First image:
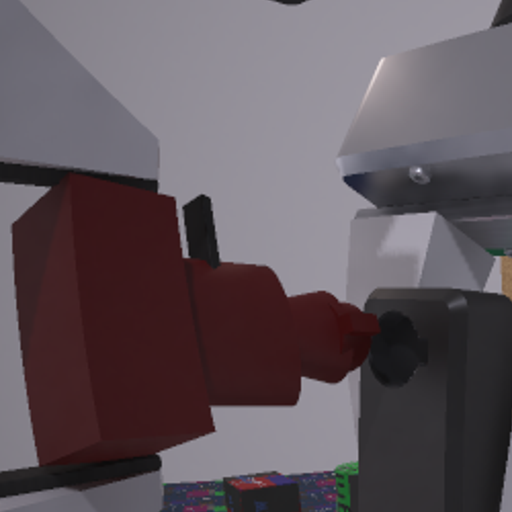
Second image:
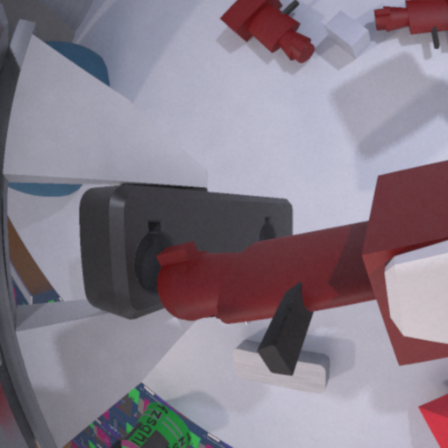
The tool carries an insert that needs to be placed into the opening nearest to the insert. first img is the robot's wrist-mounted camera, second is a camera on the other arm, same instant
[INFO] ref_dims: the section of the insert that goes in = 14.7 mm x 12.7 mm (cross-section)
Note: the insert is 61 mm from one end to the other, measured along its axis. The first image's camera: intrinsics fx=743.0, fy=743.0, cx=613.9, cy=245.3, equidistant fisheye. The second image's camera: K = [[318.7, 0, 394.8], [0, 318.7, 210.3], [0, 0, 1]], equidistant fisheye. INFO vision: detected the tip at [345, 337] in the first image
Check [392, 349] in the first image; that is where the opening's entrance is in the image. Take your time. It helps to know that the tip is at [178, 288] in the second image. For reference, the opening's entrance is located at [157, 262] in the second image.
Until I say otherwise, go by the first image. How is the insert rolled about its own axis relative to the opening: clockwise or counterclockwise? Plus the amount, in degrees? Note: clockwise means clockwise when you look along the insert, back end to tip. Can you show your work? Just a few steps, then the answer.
Across its tip, its midline runs from [337, 306] to [353, 369]
Matched to the opening, that would run from [347, 304] to [344, 370]
So it's rolled about 21° counterclockwise
=> counterclockwise, 21 degrees
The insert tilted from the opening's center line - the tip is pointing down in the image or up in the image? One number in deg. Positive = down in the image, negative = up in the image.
-1
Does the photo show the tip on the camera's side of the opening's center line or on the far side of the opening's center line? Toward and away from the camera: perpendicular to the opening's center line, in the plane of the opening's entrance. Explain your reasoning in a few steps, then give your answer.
The first image: tip at [345, 337], opening at [392, 349]
The second image: tip at [178, 288], opening at [157, 262]
Let g be the gap along the axis, d the offset away from the first image's camera, and s the offset downward in the first image
s ≈ -1.8 mm
In the first image it looks 8.7 mm out along the axis: 0.73 g + 0.68 d + 0.01 s = 8.7
In the second image it looks 4.7 mm across the axis (down is positive): 0.97 d - 0.25 s = 4.7
Solving: g = 7.9 mm, d = 4.4 mm
=> far side
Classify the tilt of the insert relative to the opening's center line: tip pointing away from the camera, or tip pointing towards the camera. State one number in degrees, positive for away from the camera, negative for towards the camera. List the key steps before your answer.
If it were straight, the insert would be seen about 51° from end-on
It's seen about 39° from end-on
Its back end leans 51 - 39 = 12° towards the camera, so its tip points away from the camera
=> 12
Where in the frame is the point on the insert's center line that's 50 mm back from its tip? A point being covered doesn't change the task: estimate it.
[115, 326]
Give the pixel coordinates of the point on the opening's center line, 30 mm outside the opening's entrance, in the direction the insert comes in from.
[255, 344]
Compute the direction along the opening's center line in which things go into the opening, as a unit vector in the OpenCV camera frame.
[0.50, 0.12, 0.86]
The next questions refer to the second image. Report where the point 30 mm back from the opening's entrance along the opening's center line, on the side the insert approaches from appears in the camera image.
[274, 274]
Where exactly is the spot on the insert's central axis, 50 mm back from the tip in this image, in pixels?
[430, 242]
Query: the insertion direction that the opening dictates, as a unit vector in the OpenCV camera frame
[-1.00, 0.00, 0.08]
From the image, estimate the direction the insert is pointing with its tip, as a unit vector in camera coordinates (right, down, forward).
[-0.97, 0.21, 0.08]
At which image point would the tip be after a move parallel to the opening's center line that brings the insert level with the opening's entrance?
[154, 284]
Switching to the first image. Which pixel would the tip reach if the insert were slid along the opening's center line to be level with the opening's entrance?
[377, 339]
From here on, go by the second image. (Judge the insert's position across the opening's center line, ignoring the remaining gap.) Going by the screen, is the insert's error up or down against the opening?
The error is down on the screen.
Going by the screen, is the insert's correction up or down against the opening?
The correction is up on the screen.
